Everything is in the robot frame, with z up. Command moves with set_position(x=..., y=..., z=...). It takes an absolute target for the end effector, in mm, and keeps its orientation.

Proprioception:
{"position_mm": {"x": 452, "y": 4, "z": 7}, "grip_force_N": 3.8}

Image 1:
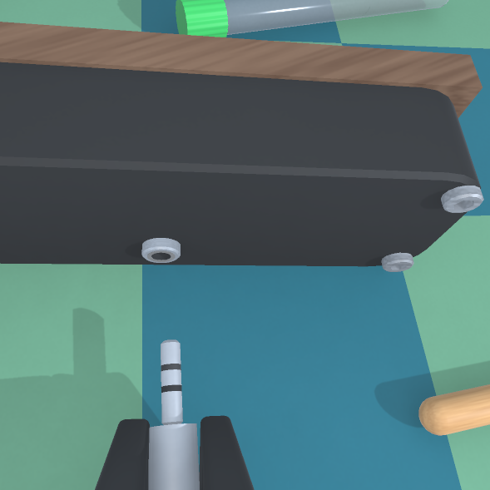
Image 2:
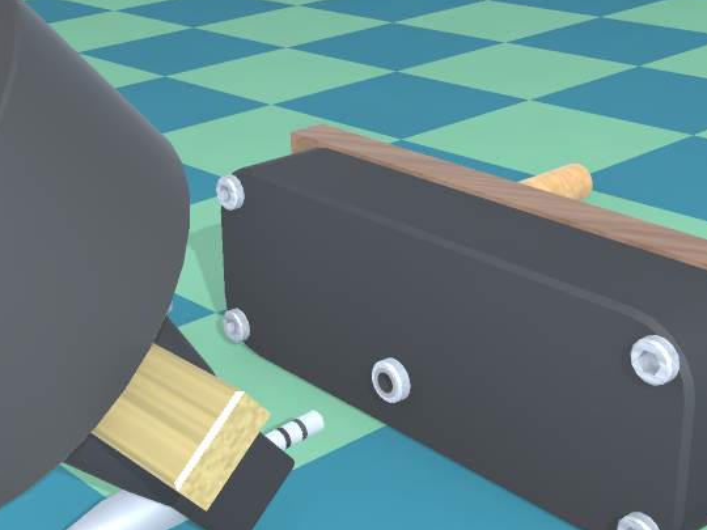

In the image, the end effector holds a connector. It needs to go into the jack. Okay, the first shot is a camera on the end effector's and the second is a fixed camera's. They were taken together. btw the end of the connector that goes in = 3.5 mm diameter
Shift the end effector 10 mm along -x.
set_position(x=442, y=4, z=7)
